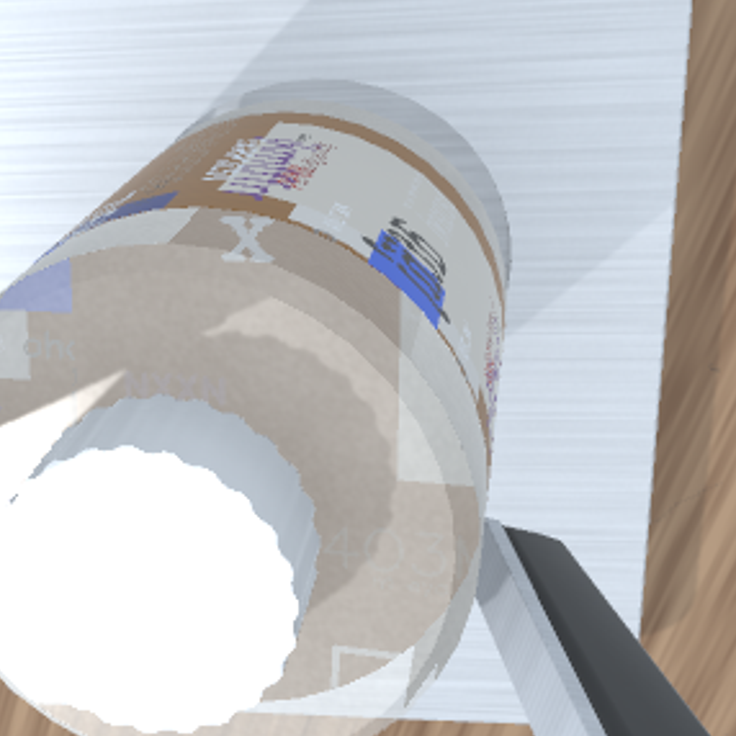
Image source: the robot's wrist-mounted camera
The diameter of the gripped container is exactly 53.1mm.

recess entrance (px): (313, 264)
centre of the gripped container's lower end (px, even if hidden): (300, 290)
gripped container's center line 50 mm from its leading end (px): (227, 425)
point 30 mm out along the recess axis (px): (320, 342)
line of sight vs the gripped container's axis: 19°
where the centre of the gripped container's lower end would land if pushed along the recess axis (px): (298, 260)
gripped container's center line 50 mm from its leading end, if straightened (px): (310, 453)
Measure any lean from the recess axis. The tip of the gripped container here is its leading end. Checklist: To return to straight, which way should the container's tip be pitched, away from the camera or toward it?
The tip should be pitched 4° toward the camera.
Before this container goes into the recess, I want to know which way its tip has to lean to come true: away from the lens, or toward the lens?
Toward the lens
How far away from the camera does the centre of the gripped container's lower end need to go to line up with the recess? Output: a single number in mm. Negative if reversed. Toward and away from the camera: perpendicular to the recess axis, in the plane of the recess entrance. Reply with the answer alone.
0.8
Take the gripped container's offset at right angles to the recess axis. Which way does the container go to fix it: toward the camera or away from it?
Away from the camera, 0.8 mm.
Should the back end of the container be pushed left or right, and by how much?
Right, 10°
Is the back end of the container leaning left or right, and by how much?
Left, 10°
